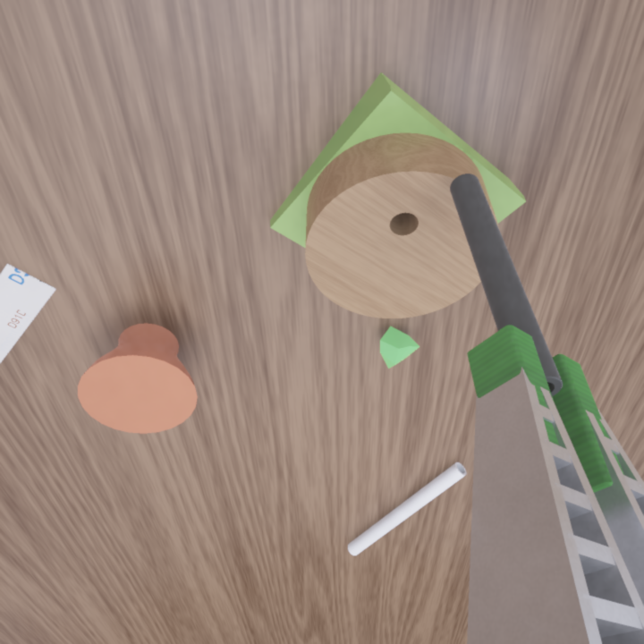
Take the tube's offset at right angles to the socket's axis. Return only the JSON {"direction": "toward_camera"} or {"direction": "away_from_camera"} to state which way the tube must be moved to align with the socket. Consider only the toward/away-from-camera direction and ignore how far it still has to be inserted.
{"direction": "away_from_camera"}

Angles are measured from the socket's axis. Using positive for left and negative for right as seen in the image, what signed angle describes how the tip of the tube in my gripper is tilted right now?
2°

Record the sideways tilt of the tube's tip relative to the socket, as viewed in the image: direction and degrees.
Left, 2°

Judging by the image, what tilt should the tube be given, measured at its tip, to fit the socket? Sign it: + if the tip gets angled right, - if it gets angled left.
2°

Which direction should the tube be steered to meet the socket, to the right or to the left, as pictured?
It should be steered to the left.

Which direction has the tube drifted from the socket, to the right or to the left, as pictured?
It has drifted to the right.

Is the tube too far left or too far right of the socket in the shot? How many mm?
Right, 25.9 mm
